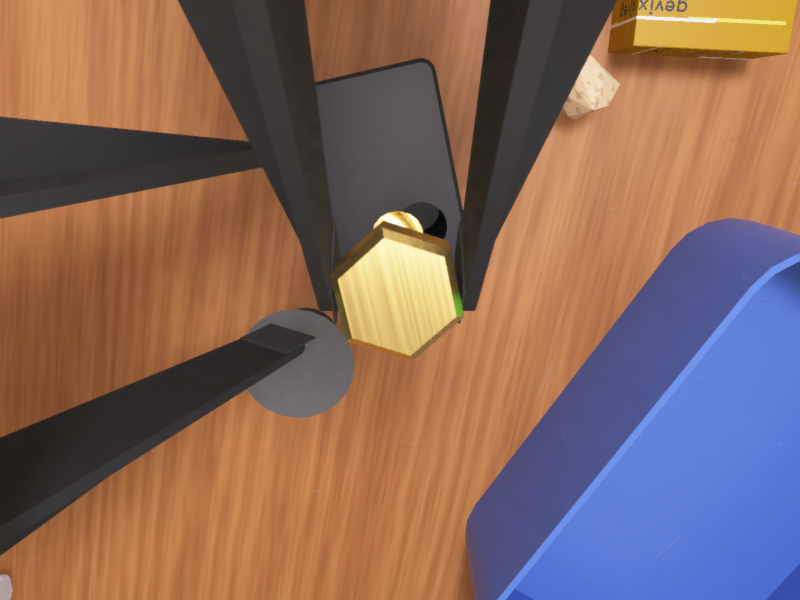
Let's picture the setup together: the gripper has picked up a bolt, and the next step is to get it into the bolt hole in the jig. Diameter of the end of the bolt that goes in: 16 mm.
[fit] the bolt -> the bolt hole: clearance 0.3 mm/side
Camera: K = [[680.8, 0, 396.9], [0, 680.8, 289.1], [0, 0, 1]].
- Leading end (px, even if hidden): (397, 236)
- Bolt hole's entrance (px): (421, 227)
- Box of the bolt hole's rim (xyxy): [396, 202, 446, 251]
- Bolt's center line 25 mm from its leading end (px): (397, 252)
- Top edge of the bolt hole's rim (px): (422, 202)
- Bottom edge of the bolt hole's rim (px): (421, 252)
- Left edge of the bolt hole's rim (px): (396, 227)

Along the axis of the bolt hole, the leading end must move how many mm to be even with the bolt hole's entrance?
Unclear when looking along the axis: probably 1 to 24 mm. A look from the side would settle it.
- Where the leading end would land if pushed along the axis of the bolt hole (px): (397, 227)
